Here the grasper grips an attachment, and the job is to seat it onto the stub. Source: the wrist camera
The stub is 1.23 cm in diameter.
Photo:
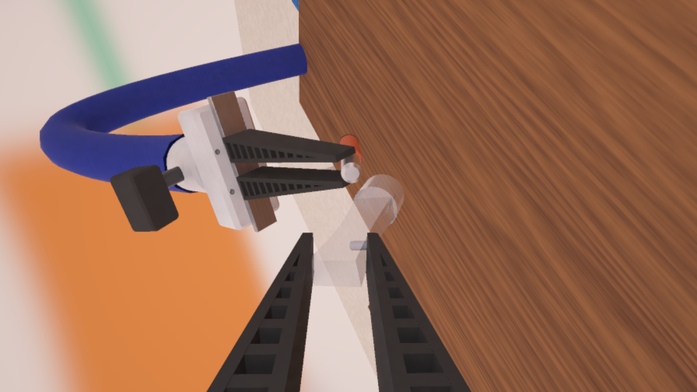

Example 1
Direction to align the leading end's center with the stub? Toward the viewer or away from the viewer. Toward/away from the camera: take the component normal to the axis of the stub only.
toward

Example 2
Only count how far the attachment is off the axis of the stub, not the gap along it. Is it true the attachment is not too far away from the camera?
No

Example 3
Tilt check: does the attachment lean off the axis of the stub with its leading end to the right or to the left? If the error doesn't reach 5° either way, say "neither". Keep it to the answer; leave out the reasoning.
right

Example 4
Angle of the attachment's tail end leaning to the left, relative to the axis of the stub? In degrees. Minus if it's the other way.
20.1
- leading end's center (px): (383,194)
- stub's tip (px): (351,173)
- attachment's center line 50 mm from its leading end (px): (355,239)
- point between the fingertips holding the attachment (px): (340,253)
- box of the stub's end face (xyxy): [344, 166, 359, 180]
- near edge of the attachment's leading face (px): (379,174)
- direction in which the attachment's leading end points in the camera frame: [0.32, -0.38, 0.87]
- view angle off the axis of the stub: 16.7°
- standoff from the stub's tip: 12.5 mm
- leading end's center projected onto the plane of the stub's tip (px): (381,186)
